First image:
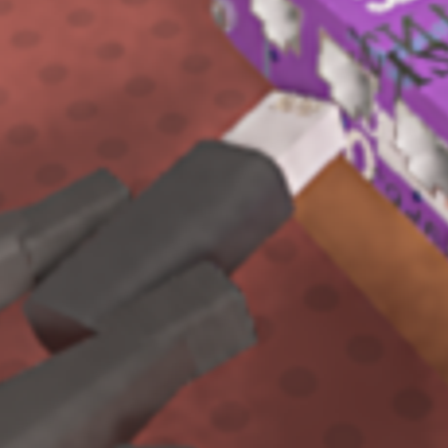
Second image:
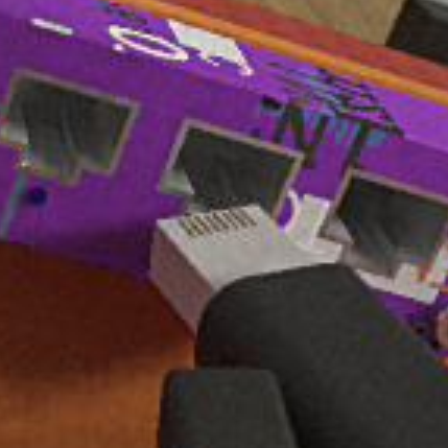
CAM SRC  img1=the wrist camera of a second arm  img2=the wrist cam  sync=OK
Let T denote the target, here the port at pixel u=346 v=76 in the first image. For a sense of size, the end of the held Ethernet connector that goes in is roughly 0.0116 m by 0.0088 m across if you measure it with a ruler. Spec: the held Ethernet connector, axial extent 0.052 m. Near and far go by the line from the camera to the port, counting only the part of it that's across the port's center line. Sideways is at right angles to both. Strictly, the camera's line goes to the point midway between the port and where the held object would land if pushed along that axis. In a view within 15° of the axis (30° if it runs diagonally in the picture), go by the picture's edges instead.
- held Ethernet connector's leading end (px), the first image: (310, 116)
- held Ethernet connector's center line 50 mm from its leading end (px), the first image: (78, 334)
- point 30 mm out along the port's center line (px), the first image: (163, 157)
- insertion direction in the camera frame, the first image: [0.86, -0.43, 0.28]
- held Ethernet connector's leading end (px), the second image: (202, 239)
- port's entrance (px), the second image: (230, 171)
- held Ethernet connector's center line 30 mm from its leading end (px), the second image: (358, 413)
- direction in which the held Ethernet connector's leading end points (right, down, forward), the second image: [-0.35, -0.51, 0.78]
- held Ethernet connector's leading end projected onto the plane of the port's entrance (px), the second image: (194, 220)
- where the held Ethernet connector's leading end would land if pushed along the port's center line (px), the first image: (337, 104)
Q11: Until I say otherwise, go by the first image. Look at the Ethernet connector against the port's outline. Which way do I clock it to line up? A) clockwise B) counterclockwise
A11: A
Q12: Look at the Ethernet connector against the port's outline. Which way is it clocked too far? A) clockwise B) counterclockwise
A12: B
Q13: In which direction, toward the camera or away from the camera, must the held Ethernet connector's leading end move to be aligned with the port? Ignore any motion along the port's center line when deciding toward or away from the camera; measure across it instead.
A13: toward
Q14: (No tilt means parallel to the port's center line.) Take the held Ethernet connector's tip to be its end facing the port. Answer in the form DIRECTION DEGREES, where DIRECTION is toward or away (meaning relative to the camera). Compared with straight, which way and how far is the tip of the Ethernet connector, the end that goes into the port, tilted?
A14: away 12
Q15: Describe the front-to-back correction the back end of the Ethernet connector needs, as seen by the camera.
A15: Leaning away from the camera
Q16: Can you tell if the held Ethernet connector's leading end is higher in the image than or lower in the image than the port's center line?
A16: lower
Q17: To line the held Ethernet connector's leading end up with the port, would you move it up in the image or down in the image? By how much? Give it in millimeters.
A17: up, 3 mm
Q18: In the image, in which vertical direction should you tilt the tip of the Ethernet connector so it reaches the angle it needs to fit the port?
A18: Down
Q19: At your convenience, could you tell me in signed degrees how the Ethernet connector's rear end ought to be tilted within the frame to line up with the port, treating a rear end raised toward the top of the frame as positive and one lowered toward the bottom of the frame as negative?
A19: +15°
